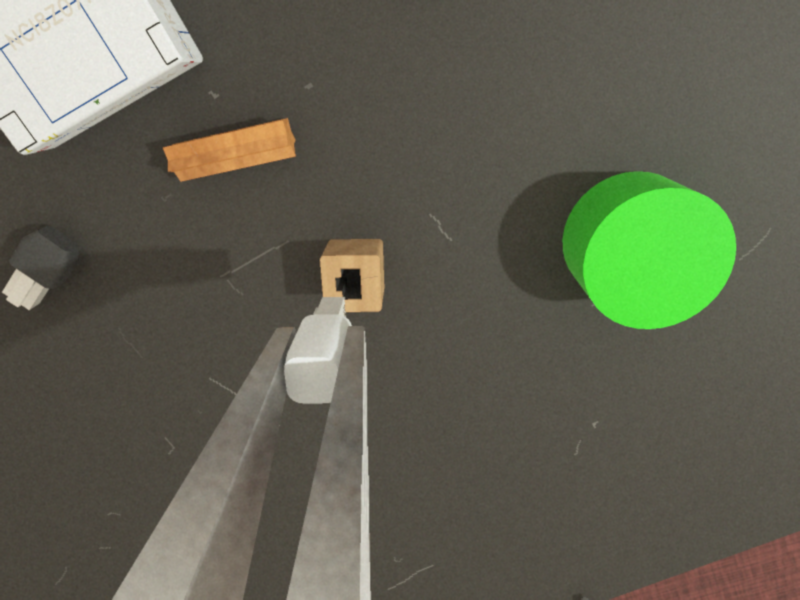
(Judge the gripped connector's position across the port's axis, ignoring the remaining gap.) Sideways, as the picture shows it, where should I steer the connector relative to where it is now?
Further right
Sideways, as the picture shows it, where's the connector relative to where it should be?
Too far left
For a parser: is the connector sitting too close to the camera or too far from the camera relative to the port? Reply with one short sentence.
It is too close to the camera.
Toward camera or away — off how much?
2.8 mm toward the camera.
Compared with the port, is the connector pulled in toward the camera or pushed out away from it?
Pulled in
